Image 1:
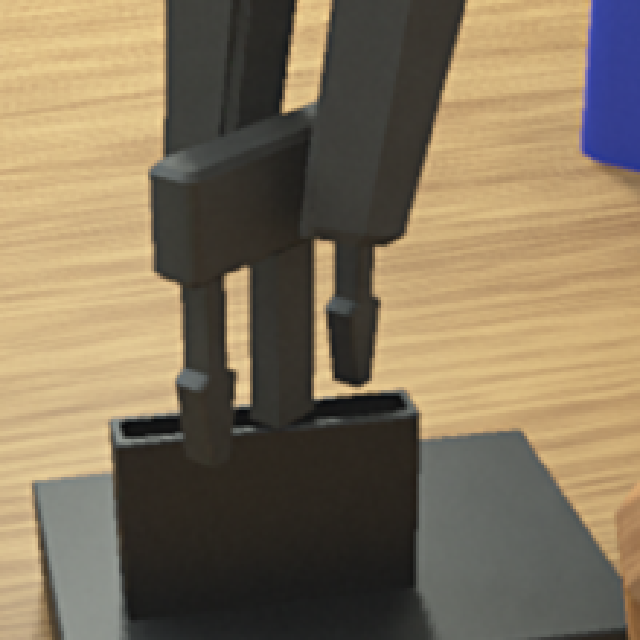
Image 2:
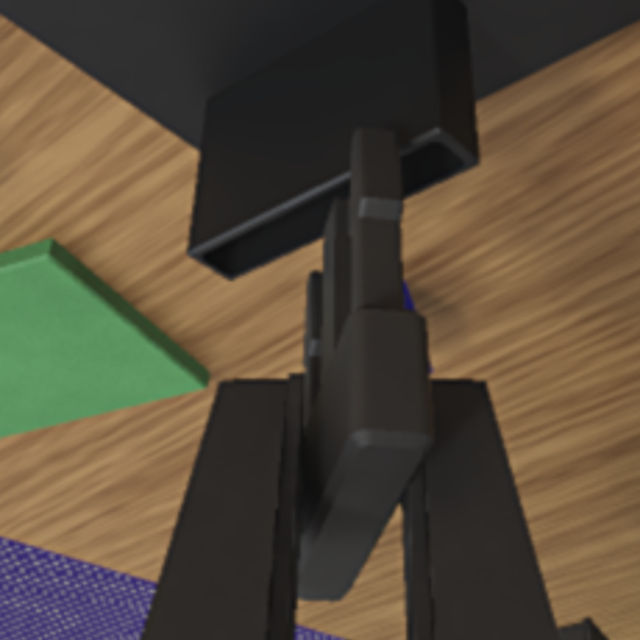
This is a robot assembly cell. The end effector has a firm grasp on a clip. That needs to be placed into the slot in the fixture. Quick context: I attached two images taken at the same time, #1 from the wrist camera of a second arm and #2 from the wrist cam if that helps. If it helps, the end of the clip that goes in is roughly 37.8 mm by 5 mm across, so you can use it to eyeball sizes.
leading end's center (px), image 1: (282, 417)
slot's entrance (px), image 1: (264, 415)
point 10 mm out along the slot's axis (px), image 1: (262, 346)
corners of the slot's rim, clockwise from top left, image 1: (117, 420), (399, 391), (411, 410), (123, 441)
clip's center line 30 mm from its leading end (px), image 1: (281, 199)
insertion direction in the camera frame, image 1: [0.02, 0.82, 0.57]
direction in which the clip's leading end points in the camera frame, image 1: [0.01, 0.82, 0.57]
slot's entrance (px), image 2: (326, 213)
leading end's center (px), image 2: (348, 214)
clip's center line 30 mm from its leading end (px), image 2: (349, 444)
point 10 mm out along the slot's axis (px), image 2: (324, 281)
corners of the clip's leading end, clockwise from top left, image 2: (356, 126), (398, 131), (341, 288), (305, 284)
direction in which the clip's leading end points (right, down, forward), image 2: [-0.03, -0.71, 0.71]
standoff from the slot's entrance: 0.3 mm
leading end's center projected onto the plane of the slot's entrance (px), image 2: (348, 212)
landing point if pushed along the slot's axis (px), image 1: (282, 419)
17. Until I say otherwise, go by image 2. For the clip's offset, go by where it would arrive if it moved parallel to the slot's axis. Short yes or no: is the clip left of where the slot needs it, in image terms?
No
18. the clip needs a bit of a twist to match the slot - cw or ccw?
cw
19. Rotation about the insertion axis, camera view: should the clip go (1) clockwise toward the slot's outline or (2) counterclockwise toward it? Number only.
1
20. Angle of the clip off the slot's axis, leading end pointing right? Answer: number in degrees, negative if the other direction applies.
-1
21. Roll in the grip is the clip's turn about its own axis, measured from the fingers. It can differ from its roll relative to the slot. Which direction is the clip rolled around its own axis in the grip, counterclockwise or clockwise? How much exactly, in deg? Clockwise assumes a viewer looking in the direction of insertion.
clockwise, 11°
